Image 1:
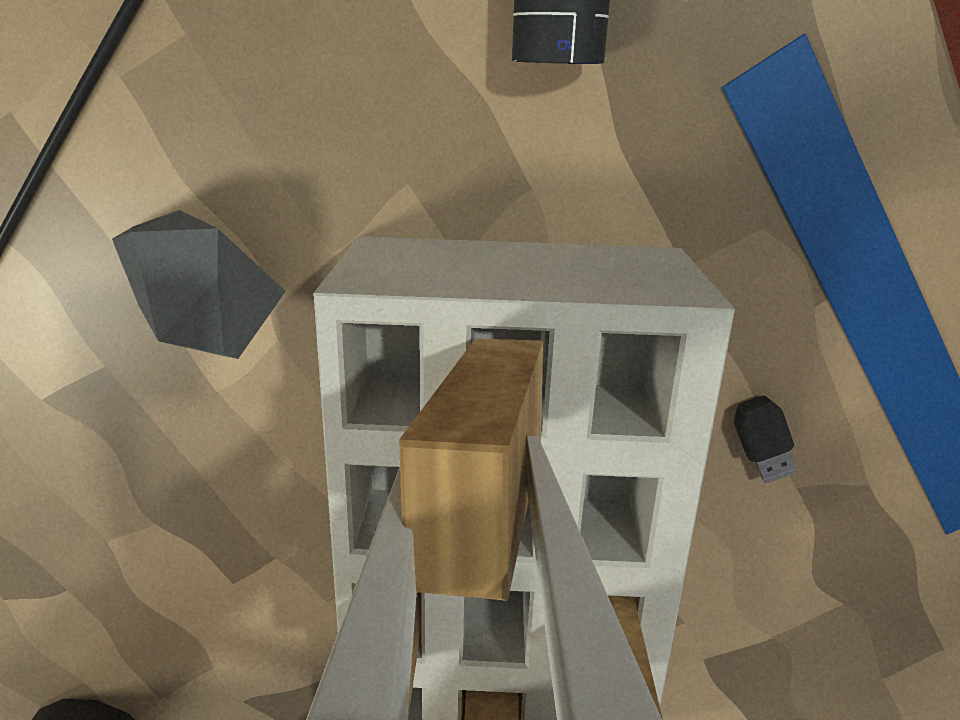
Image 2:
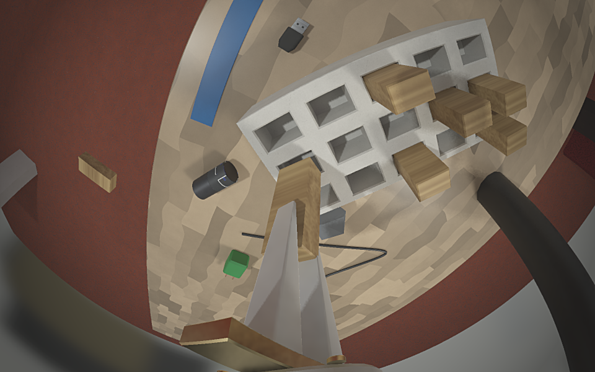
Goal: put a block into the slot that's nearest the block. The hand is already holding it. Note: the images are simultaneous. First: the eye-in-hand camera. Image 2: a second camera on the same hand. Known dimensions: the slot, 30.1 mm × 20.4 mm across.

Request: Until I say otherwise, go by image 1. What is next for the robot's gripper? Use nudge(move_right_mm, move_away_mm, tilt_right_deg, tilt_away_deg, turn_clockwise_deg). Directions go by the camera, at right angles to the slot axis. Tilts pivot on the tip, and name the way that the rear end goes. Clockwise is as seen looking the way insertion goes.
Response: nudge(-0.3, -0.2, 7, 10, 3)
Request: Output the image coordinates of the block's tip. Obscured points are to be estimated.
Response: x=508, y=389
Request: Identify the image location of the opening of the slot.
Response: x=507, y=383
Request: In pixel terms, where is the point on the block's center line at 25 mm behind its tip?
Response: x=495, y=420
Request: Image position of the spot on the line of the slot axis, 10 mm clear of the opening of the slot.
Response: x=507, y=400
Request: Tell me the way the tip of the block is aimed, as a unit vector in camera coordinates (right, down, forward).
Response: [0.16, -0.25, 0.96]
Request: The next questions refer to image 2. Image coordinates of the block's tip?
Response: x=300, y=170
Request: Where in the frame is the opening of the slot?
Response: x=300, y=169
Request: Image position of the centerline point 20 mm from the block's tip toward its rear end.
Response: x=297, y=188
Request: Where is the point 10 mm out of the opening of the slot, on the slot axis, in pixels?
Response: x=300, y=175
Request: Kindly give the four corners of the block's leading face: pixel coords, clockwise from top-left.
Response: x=281, y=169, x=309, y=157, x=319, y=171, x=292, y=182
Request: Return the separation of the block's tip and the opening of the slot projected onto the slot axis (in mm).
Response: 3.2
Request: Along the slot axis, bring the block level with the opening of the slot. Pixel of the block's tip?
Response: x=300, y=168
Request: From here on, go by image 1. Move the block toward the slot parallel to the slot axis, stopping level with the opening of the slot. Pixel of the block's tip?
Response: x=508, y=383
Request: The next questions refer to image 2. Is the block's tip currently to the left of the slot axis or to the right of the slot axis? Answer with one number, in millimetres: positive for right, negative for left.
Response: 0.0
